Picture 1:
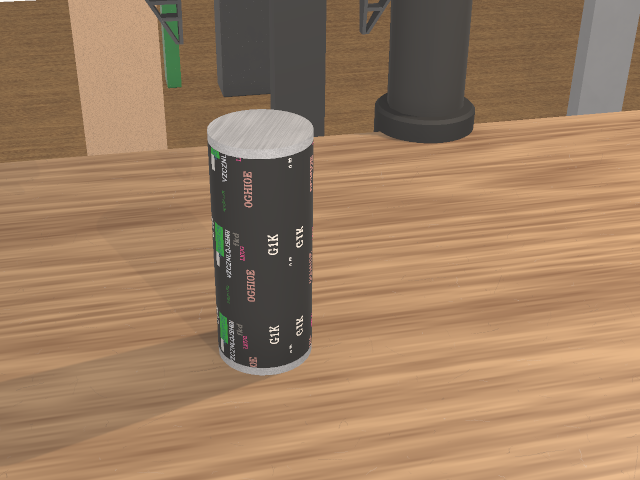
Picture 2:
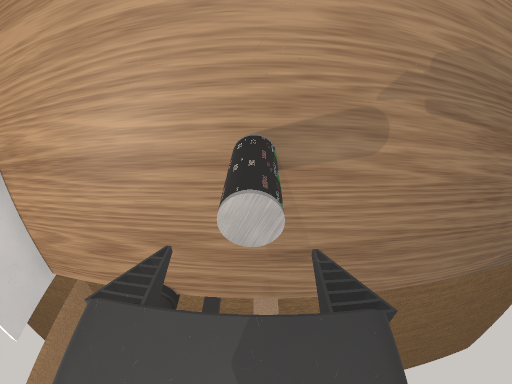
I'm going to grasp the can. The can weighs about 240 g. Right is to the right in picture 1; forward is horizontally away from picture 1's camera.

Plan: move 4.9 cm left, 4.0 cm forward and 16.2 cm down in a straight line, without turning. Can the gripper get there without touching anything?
No
